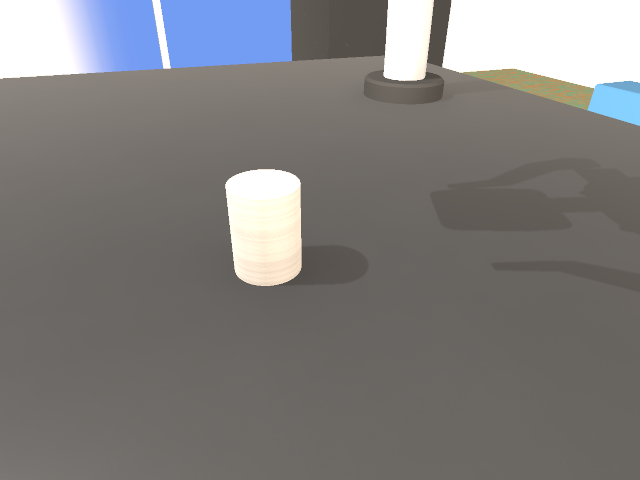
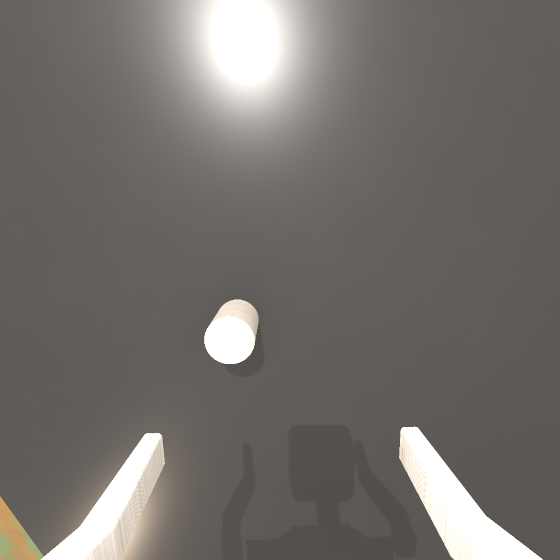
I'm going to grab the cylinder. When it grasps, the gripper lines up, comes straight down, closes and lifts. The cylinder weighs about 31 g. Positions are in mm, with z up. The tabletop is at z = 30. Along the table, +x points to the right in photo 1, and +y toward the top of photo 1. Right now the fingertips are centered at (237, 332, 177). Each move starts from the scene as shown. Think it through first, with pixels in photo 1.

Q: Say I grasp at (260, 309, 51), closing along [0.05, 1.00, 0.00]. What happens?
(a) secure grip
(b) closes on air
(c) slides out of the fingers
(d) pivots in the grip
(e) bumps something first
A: Open fingertips: (295, 260) and (309, 186)
Their height above the table: 21 mm
Way in: clear.
The fingers overlap it by 22 mm from their tips.
They meet a corner or a slope.
That's too steep for friction to hold.
Answer: c

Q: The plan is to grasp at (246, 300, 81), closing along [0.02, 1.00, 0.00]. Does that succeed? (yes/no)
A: Open fingertips: (258, 204) and (278, 138)
Their height above the table: 51 mm
Way in: clear.
Between the pads: nothing. They close 8 mm short of it.
Answer: no

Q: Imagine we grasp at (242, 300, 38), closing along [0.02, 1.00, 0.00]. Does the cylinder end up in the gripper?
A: Open fingertips: (254, 298) and (273, 214)
Their height above the table: 8 mm
Way in: clear.
The fingers overlap it by 35 mm from their tips.
Width at the pads: 31 mm
Once gripped, the pads press on it head-on.
Weight: about 31 g
Center of mass: (265, 226), 1 mm horizontally from the middle of where it's gripped
The pads can hold that.
Answer: Yes
